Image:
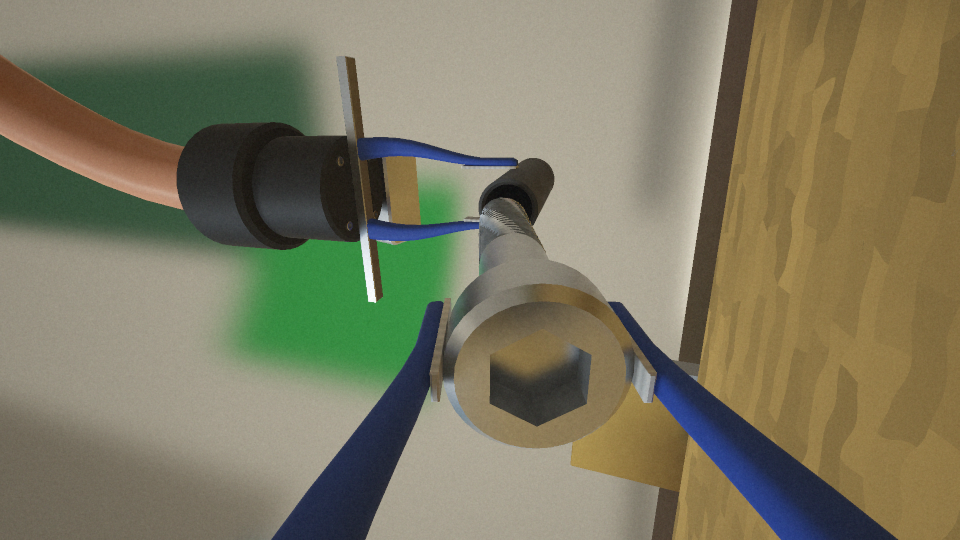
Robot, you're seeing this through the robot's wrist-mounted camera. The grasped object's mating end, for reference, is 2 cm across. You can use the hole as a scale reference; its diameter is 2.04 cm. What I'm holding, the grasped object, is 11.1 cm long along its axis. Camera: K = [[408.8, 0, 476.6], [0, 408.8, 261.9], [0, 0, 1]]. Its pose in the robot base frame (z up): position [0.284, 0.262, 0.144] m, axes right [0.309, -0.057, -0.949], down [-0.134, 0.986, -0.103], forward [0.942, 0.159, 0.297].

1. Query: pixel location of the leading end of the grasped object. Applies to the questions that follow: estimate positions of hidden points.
(502, 220)

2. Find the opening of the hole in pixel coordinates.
(507, 209)

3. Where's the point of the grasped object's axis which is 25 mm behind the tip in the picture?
(506, 236)

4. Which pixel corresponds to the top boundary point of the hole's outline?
(508, 184)

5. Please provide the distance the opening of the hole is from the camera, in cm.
17.4 cm

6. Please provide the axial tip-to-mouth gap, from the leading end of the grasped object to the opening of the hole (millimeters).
5

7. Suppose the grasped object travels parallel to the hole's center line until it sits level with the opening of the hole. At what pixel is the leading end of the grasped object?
(505, 217)

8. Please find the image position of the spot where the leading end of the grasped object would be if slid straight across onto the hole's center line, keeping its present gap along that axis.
(505, 211)

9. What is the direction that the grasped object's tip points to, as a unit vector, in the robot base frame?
[0.94, -0.17, 0.31]

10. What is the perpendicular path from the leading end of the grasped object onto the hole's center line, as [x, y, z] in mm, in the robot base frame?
[-0.7, -3.8, -1.1]

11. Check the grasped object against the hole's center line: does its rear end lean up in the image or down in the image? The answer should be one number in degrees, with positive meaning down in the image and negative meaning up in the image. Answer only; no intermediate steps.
-2

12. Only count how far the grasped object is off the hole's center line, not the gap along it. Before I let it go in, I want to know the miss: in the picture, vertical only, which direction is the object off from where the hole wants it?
Down

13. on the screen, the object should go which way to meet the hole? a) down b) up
b

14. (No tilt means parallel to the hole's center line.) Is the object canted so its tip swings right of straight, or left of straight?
Left

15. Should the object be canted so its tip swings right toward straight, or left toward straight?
Right
